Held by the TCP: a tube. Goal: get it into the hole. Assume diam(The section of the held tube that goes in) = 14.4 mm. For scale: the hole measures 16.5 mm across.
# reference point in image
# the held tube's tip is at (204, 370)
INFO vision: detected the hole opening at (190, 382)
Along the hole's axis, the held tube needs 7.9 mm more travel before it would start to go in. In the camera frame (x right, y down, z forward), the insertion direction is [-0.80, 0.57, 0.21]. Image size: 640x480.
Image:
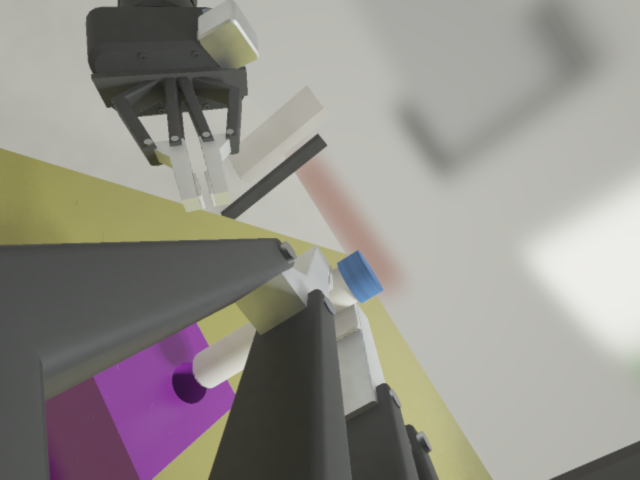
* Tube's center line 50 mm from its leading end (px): (309, 307)
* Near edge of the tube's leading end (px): (194, 377)
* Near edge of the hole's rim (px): (175, 392)
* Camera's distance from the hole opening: 14.5 cm
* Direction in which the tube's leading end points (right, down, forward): [-0.84, 0.53, 0.13]
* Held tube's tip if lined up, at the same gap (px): (204, 372)
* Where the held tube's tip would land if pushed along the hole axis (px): (190, 380)
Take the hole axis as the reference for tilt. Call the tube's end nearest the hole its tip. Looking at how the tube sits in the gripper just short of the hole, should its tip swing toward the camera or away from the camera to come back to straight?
Its tip should swing 5° away from the camera.
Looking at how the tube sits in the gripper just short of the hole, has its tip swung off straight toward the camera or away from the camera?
Its tip has swung 5° toward the camera.
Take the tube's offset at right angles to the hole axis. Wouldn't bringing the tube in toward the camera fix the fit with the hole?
Yes
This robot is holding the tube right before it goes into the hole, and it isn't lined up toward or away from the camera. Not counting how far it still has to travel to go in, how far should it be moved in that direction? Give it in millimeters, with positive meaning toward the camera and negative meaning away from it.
+1 mm
